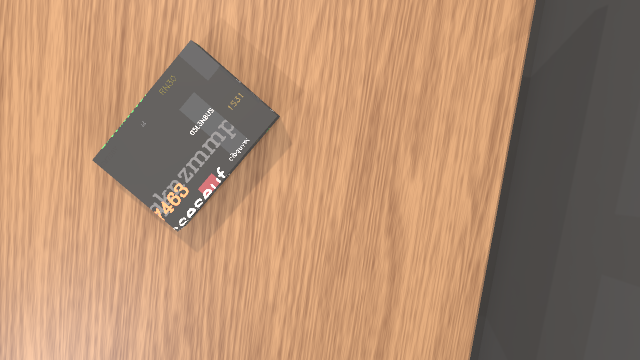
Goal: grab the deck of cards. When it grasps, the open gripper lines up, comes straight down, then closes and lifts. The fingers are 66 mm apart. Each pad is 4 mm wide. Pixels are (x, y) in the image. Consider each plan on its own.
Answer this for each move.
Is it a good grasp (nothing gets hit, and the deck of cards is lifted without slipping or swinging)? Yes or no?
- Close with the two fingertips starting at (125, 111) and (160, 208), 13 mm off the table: No
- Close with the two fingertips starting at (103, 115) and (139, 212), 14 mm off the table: No
